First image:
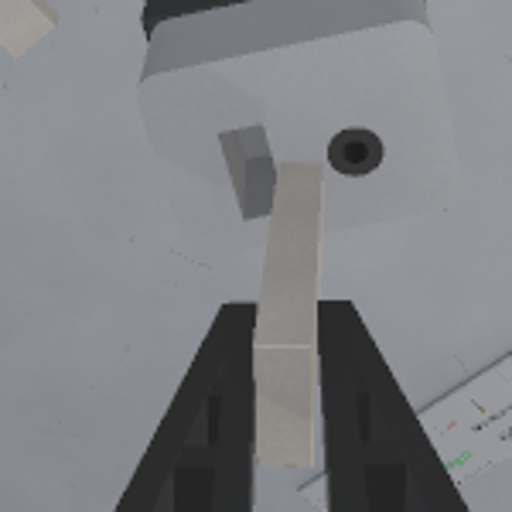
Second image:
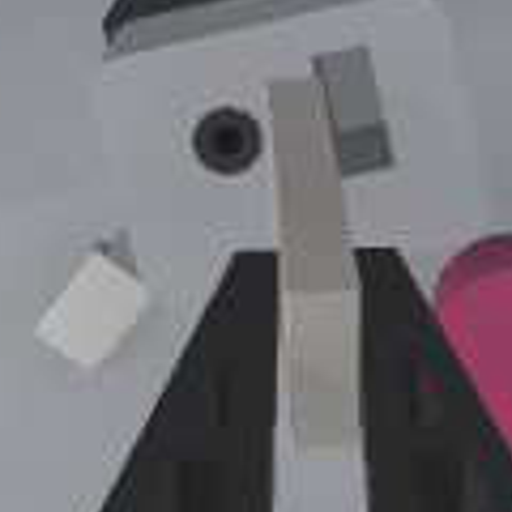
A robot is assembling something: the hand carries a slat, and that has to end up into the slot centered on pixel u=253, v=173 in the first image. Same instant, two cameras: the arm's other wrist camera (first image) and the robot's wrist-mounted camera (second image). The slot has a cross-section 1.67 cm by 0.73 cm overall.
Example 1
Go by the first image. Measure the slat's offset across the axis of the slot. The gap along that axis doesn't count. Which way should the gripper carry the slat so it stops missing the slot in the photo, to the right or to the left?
It should carry it to the left.
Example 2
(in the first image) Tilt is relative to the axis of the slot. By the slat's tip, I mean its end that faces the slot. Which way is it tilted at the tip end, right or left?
right
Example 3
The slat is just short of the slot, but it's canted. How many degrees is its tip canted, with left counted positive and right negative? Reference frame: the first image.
-4°
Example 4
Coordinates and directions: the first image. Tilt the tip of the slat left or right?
Left
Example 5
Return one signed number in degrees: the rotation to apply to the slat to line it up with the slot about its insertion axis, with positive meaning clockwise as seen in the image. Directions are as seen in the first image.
-12
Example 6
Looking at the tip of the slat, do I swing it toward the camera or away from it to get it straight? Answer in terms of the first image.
Toward
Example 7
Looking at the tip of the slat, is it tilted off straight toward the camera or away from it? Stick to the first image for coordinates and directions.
Away
